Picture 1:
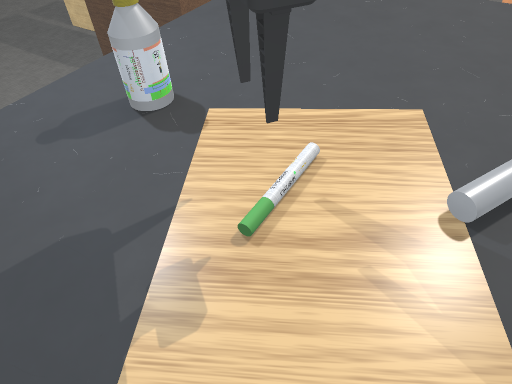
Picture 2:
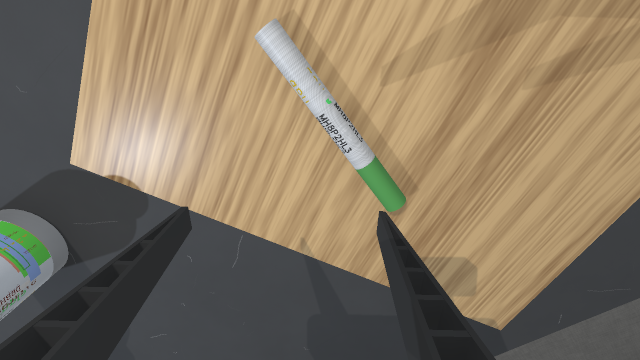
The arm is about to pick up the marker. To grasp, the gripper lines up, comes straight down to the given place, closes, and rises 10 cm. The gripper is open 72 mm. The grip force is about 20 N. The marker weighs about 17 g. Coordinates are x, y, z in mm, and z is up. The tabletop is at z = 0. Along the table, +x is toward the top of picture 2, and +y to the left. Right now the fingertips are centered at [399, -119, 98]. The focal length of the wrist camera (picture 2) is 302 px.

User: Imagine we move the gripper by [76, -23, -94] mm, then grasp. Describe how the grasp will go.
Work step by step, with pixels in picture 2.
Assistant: Open fingertips: [274, 12] and [402, 15]
Their height above the table: 5 mm
Way in: a finger hits the marker at [271, 21].
Answer: A finger hits the marker on the way in.

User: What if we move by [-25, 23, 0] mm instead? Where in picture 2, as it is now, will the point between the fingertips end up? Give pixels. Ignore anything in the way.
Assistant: [233, 270]

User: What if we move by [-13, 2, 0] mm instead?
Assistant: [281, 248]

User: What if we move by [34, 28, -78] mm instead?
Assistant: [248, 95]

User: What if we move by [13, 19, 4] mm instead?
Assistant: [228, 194]

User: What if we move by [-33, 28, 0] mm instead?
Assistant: [222, 285]

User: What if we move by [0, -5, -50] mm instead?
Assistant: [305, 169]

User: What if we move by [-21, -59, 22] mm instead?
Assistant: [450, 307]

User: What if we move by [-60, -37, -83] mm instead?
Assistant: [353, 228]
